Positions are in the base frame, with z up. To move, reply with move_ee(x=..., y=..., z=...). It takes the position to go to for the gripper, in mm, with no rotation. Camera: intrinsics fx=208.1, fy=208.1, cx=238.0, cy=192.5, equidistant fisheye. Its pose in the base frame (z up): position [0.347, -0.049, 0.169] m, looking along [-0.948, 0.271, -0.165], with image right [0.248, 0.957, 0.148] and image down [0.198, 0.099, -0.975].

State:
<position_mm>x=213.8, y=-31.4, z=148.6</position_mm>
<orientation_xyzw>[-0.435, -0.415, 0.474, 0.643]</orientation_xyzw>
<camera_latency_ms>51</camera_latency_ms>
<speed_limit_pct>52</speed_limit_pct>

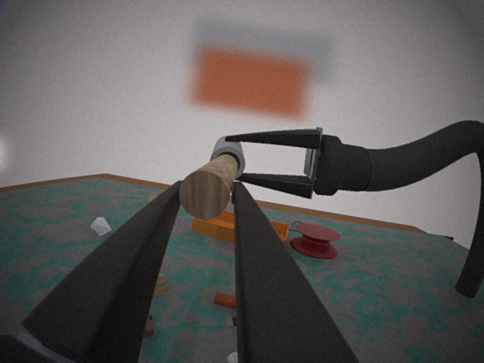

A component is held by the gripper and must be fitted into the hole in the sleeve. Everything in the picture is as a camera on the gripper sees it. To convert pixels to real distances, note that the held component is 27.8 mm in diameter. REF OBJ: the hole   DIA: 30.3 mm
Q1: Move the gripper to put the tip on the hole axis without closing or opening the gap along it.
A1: move_ee(x=214.4, y=-29.3, z=149.5)
